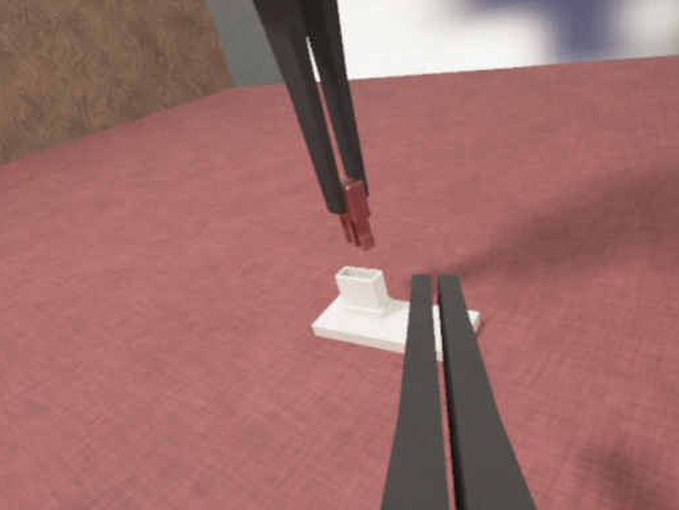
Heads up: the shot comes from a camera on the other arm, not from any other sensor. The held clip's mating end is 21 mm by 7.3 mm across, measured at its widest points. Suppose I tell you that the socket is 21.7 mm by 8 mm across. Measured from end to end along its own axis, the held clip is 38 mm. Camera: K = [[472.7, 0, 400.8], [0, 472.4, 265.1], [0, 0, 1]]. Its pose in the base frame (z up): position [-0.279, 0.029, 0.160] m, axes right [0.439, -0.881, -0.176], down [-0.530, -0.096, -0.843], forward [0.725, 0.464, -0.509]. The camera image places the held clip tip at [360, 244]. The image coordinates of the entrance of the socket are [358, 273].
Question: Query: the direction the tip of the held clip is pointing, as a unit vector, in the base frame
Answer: [0.00, -0.04, -1.00]
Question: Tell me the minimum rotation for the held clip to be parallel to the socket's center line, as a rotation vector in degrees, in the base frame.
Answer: [2, 0, 0]
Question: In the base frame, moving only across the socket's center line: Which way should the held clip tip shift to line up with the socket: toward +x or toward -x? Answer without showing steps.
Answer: -x
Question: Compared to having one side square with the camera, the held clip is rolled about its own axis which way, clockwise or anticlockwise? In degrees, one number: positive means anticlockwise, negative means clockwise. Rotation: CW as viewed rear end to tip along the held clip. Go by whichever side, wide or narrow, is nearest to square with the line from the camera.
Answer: 27
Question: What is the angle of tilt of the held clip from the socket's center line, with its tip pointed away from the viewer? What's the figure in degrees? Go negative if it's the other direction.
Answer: -1
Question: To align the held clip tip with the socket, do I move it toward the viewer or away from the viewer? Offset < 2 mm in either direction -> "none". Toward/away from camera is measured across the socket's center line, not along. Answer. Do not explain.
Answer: toward
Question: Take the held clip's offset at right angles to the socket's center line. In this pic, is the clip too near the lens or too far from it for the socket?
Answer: Too far
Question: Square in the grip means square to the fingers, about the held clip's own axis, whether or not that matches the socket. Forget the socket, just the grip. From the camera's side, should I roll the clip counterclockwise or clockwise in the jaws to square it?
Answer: counterclockwise
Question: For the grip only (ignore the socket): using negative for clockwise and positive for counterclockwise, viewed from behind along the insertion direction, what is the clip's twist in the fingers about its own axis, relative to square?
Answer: -14°
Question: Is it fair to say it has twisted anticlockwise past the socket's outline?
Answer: No
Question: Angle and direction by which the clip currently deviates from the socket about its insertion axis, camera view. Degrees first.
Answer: 25° clockwise
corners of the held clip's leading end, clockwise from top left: [346, 243], [357, 237], [375, 245], [365, 251]
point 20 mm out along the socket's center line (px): [349, 241]
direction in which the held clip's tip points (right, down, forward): [0.21, 0.84, 0.49]
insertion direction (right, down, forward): [0.18, 0.84, 0.51]
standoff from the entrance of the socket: 9.2 mm
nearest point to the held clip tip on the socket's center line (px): [354, 259]
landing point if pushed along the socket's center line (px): [364, 258]
